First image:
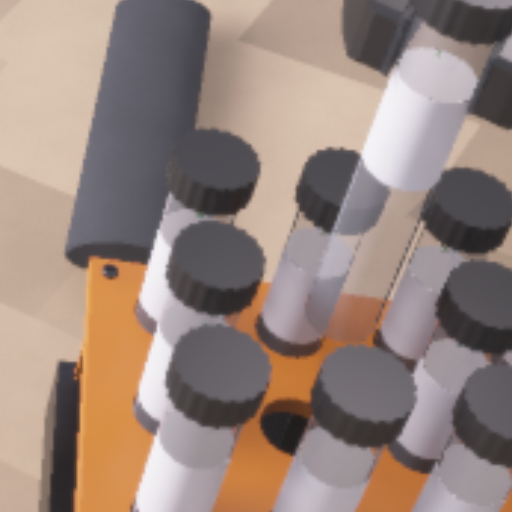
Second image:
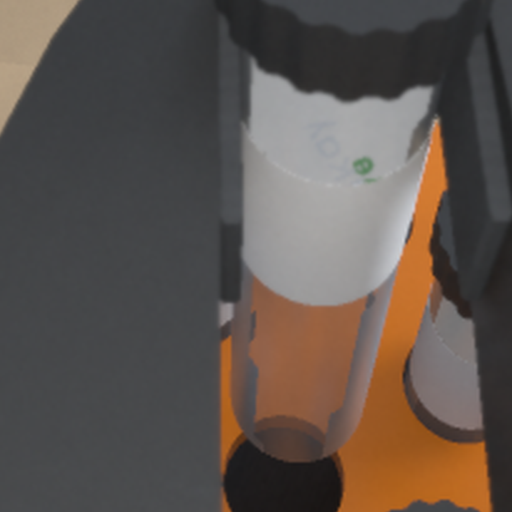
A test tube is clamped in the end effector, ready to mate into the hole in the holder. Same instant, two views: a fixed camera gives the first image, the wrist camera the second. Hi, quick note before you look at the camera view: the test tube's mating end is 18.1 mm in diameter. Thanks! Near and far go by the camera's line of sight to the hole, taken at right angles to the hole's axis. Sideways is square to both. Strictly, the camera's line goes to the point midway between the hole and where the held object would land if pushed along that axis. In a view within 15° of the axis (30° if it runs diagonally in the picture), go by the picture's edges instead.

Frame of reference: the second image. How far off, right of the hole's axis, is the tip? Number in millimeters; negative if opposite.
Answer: 0
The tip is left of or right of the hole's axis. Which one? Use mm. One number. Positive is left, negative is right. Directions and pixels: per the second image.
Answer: 0
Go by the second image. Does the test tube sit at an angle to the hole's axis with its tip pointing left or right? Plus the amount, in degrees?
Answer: 0°
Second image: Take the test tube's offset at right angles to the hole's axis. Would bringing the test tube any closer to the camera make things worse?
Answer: Yes
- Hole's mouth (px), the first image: (295, 427)
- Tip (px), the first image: (339, 317)
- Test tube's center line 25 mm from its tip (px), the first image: (367, 247)
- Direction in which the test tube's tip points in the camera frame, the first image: [-0.19, 0.73, 0.66]
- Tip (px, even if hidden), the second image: (296, 394)
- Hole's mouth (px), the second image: (283, 478)
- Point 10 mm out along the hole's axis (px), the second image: (285, 459)
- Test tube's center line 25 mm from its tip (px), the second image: (306, 322)
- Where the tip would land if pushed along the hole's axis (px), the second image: (284, 485)
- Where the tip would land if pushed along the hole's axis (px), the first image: (296, 424)
